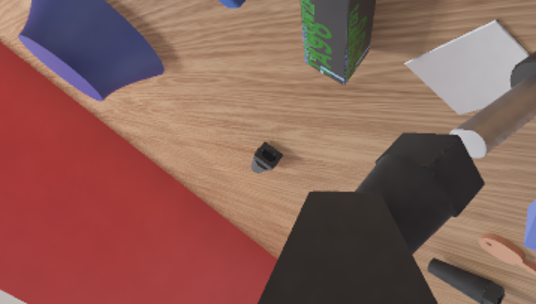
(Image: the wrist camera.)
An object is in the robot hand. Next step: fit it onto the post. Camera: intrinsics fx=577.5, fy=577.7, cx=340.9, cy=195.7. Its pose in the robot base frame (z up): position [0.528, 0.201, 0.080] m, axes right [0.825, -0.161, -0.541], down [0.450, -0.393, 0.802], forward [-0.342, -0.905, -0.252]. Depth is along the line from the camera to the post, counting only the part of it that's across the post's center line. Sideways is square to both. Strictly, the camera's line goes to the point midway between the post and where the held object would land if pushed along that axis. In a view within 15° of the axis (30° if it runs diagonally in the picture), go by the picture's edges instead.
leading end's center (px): x=443, y=157
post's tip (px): x=467, y=143
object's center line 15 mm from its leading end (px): x=397, y=207
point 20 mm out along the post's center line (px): x=401, y=192
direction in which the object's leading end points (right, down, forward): [0.65, -0.67, 0.35]
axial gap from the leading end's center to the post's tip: 8.1 mm
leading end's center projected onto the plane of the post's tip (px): x=468, y=138
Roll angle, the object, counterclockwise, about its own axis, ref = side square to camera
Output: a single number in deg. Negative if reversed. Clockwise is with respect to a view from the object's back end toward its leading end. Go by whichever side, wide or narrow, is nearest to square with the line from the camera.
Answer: -34
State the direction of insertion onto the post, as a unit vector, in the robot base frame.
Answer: [0.23, -0.32, -0.92]
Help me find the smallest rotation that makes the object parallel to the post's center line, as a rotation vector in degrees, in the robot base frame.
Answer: [-10, -7, 0]
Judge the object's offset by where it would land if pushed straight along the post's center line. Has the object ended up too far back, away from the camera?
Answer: No
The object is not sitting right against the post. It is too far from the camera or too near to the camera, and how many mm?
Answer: Too near to the camera, by 1.4 mm.
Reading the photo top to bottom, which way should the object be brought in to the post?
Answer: Toward the bottom
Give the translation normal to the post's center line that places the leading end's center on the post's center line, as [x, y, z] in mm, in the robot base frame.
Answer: [-0.1, -1.5, 0.5]
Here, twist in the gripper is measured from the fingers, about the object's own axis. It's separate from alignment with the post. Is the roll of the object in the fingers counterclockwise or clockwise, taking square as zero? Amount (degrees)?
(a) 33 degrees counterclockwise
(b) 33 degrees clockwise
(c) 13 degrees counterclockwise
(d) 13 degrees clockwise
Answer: a
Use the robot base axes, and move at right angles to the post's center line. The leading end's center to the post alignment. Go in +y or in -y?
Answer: -y
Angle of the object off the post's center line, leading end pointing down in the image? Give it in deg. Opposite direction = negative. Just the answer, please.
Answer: -10
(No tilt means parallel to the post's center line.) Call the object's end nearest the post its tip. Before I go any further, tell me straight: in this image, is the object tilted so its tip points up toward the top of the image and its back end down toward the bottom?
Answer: Yes
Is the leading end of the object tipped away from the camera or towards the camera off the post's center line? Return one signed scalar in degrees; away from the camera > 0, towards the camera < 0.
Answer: -6
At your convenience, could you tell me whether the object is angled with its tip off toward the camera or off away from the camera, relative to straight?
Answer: Toward
